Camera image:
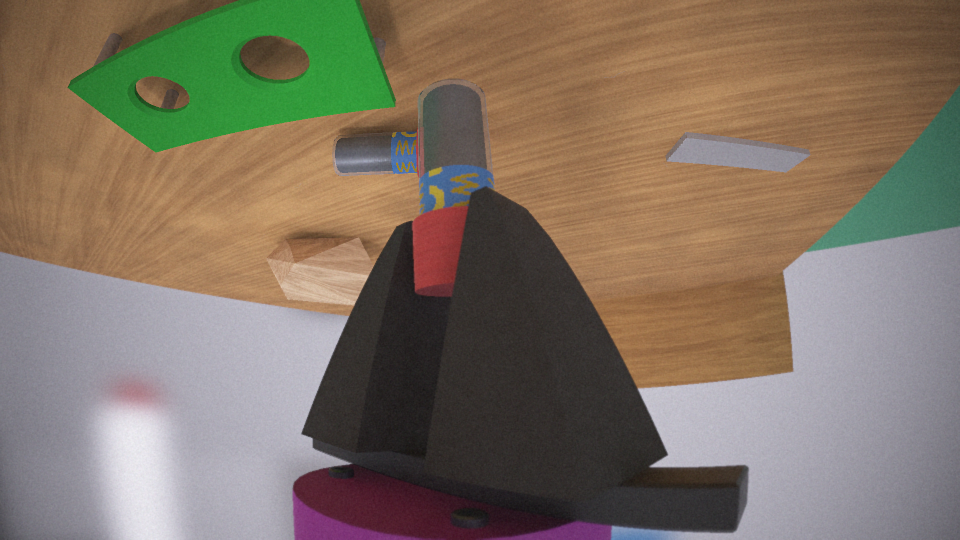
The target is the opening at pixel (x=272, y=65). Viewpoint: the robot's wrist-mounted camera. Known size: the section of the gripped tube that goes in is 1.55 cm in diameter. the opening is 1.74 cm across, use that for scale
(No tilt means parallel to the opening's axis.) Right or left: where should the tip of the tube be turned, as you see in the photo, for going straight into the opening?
right

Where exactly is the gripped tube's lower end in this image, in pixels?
(451,96)

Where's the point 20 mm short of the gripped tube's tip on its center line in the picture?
(455,174)

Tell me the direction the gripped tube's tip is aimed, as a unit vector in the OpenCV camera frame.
[-0.07, -0.98, 0.19]

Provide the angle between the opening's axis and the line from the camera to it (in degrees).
50.7

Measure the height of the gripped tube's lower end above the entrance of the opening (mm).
6

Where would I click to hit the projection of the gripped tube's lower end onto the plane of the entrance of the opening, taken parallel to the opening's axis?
(451,77)
